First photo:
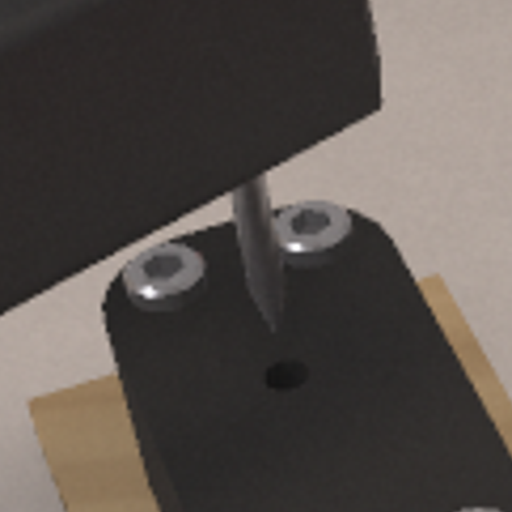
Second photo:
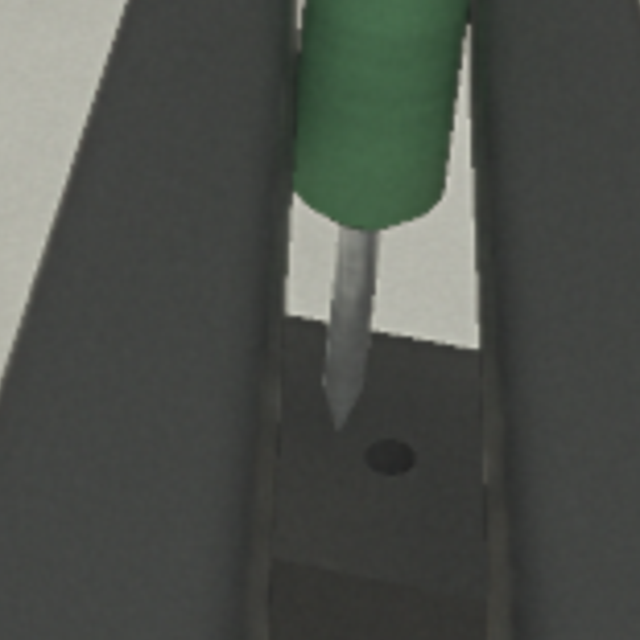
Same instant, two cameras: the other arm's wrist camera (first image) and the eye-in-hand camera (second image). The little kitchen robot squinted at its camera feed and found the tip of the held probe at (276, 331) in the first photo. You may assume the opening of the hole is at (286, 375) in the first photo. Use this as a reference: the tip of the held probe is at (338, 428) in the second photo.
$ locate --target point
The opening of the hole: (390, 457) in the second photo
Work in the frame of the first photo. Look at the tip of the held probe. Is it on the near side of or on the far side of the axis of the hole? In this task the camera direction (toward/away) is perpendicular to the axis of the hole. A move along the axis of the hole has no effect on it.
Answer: far side
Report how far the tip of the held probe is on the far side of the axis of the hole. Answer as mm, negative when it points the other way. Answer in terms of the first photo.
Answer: 4
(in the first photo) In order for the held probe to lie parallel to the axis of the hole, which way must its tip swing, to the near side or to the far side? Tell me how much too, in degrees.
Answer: near side, 3°
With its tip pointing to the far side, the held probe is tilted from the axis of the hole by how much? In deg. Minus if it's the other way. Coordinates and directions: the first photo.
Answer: 3
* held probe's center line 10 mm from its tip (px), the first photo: (255, 224)
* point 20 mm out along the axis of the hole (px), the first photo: (236, 146)
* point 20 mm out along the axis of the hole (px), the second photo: (402, 219)
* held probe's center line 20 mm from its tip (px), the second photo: (365, 191)
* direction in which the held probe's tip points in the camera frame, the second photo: [-0.09, 0.84, 0.53]
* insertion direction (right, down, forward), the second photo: [-0.03, 0.85, 0.53]
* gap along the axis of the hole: 1 mm
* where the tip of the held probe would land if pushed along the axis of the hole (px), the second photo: (337, 440)
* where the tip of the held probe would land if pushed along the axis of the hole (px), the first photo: (279, 343)
